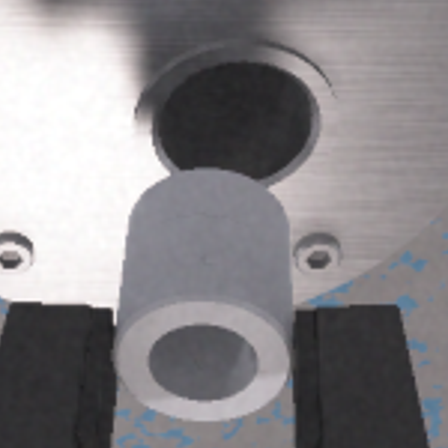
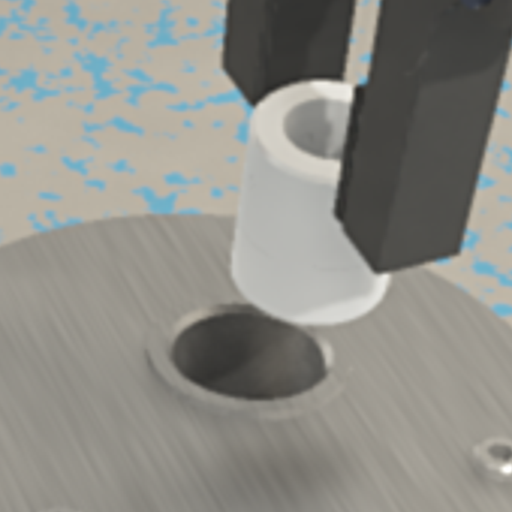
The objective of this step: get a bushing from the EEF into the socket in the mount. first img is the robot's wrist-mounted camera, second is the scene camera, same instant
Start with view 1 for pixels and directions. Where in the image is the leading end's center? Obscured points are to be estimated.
(208, 233)
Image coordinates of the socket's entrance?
(236, 130)
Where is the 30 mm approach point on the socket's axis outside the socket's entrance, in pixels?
(271, 308)
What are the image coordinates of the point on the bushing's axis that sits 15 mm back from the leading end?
(204, 323)
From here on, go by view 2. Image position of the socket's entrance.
(249, 350)
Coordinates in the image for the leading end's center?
(308, 271)
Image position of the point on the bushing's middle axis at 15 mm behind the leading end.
(324, 171)
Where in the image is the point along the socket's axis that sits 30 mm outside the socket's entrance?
(274, 133)
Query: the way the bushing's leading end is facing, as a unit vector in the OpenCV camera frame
[-0.07, 0.71, 0.70]
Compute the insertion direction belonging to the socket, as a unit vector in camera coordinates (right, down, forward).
[-0.06, 0.80, 0.60]
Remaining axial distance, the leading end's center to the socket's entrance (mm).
13.5 mm
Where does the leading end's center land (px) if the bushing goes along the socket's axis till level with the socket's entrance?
(296, 366)
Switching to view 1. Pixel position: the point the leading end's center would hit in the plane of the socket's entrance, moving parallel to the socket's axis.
(197, 158)
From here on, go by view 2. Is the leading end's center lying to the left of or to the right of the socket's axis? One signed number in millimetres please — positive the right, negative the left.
5.8
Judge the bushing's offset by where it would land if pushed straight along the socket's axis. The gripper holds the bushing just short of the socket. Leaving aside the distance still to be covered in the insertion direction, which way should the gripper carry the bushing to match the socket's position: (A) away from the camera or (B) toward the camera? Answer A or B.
A
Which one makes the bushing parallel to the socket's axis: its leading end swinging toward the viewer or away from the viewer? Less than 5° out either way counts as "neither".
toward
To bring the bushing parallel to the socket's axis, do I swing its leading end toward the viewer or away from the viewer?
toward
